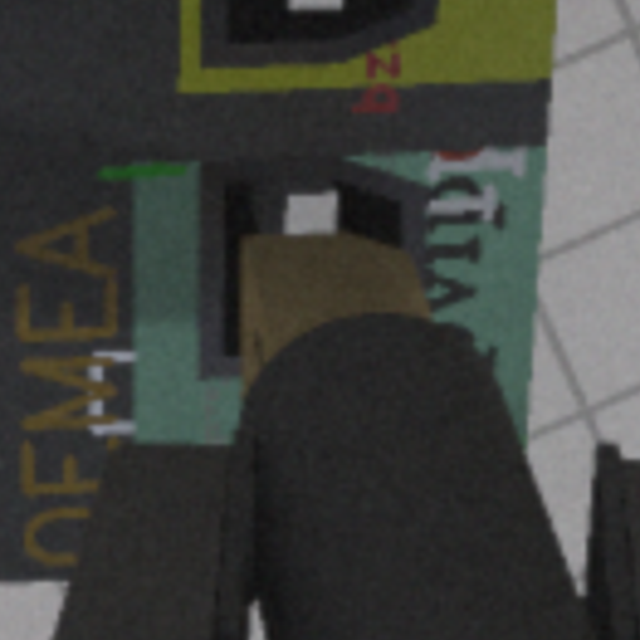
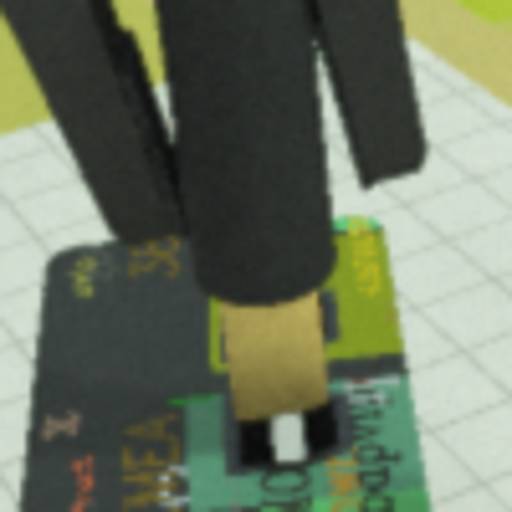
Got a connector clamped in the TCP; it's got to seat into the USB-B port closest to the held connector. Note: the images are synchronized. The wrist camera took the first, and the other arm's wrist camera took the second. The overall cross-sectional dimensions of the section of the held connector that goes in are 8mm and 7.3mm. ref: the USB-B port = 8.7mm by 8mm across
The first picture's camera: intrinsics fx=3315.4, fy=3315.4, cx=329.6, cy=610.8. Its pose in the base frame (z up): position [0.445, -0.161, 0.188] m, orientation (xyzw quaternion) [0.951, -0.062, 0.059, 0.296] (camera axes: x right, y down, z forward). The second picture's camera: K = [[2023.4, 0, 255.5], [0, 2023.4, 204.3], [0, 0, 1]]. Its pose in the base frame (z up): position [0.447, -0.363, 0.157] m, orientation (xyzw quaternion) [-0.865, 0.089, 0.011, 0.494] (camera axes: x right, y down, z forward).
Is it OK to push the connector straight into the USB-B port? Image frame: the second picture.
Yes. It's lined up and straight, so slide it straight in.
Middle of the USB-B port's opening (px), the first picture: [312, 267]
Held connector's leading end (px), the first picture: [323, 311]
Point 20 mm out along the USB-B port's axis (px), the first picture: [385, 504]
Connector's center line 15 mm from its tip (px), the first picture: [379, 493]
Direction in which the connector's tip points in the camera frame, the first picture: [-0.15, -0.56, 0.82]
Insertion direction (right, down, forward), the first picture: [-0.15, -0.56, 0.82]
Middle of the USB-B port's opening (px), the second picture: [287, 427]
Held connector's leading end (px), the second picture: [281, 387]
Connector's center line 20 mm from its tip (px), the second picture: [254, 169]
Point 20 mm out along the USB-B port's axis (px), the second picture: [261, 215]
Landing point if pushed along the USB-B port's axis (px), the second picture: [286, 428]
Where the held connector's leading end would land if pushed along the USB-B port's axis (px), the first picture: [310, 267]
